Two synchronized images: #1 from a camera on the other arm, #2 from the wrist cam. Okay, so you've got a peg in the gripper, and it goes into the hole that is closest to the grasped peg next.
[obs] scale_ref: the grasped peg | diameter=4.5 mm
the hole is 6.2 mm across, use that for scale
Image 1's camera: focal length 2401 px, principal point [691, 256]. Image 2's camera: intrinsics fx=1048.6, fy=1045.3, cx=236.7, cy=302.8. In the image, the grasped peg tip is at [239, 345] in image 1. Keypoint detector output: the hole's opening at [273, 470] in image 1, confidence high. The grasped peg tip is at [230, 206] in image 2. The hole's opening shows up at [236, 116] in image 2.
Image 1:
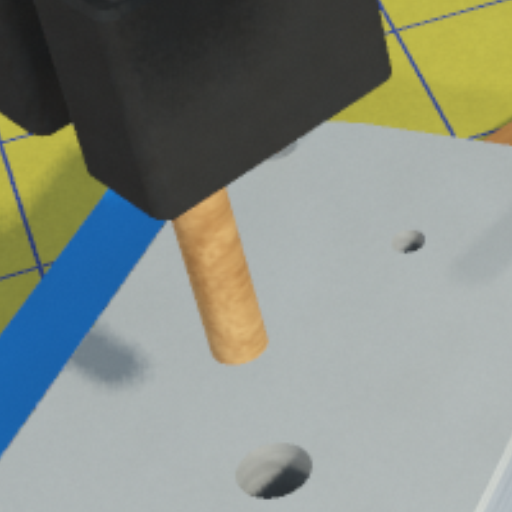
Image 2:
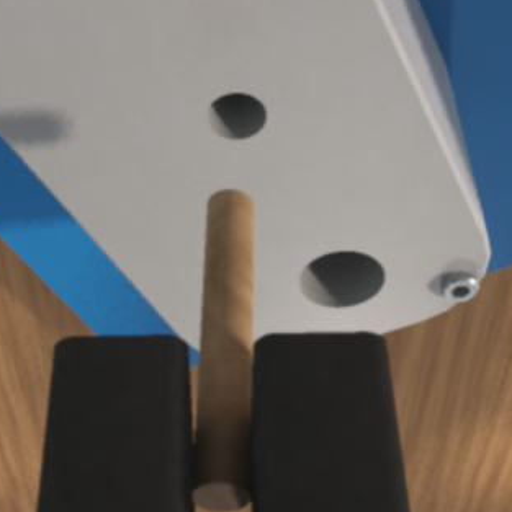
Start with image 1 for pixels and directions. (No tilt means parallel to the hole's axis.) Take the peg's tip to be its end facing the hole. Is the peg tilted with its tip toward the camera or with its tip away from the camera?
It's tilted 2° with its tip toward the camera.

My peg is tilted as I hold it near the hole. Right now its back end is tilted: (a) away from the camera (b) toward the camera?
a

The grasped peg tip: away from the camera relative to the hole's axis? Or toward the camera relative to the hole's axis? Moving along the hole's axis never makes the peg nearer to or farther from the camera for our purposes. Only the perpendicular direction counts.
away

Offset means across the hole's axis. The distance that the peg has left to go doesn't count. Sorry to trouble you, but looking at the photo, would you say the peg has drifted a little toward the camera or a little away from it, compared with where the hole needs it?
away

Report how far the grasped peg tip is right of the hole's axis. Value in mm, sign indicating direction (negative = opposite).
-0.2

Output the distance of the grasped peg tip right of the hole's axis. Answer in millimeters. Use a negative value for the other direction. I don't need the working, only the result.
-0.2
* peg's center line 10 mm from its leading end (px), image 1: [210, 246]
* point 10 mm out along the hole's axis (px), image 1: [251, 381]
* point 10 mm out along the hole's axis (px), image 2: [239, 184]
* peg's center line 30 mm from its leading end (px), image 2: [221, 486]
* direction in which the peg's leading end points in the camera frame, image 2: [0.02, -0.77, 0.64]
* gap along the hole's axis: 13.2 mm
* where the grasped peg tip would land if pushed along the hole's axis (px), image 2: [228, 115]
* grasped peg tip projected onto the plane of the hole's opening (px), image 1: [269, 463]
